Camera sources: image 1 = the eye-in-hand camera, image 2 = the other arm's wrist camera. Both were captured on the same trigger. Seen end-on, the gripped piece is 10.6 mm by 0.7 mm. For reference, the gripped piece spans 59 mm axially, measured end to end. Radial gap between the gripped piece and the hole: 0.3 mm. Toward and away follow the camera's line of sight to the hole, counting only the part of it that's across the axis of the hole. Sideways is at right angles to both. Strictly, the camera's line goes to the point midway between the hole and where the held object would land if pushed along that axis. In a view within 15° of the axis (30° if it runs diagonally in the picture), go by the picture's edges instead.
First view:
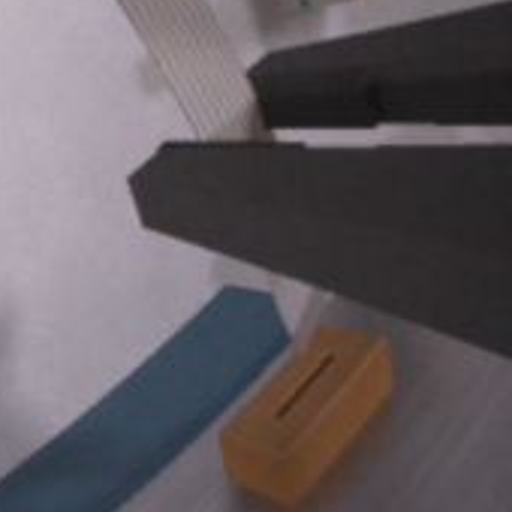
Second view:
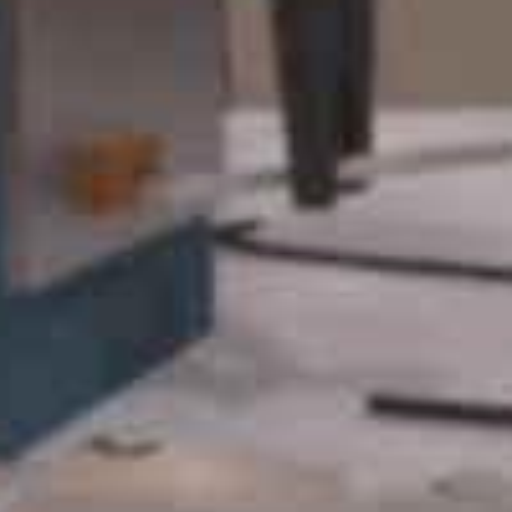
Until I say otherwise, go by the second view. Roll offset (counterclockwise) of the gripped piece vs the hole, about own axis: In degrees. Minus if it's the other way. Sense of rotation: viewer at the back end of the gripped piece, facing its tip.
9

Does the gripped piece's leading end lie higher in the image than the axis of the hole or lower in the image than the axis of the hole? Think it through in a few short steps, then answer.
Tip at [147, 192], hole at [139, 172]
Gap along the axis ≈ 3.9 mm
Pushed straight in, it lands at [124, 191]
Its miss has a component of 20.0 px down in the image
Scale that way ≈ 6.44 px/mm
Offset = 20.0 / 6.44 = 3.1 mm
Answer: Lower

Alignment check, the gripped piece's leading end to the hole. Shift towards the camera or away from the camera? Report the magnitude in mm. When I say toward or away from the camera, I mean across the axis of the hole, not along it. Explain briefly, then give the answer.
The second view: tip at [147, 192], hole at [139, 172]
The first view: tip at [316, 315], hole at [304, 383]
Let g be the gap along the axis, d the offset away from the second view's camera, and s the offset downward in the second view
s ≈ 3.1 mm
In the second view it looks 1.2 mm out along the axis: 0.92 g + 0.39 d = 1.2
In the first view it looks 3.0 mm across the axis (right is positive): -0.79 d - 0.61 s = 3.0
Solving: g = 3.9 mm, d = -6.2 mm
Answer: 6.2 mm away

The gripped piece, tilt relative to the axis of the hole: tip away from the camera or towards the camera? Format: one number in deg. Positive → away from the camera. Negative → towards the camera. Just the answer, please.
-16

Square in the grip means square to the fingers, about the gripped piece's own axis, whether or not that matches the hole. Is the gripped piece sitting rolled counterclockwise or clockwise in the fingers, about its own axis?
Counterclockwise

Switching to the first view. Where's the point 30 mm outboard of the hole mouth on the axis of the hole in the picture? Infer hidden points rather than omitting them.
[244, 130]

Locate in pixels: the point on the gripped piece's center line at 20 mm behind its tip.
[264, 190]

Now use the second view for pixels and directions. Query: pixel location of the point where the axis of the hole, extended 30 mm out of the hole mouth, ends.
[324, 175]

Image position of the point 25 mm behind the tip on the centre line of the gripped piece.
[311, 173]

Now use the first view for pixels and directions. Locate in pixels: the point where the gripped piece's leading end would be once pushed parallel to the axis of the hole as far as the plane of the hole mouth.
[322, 344]
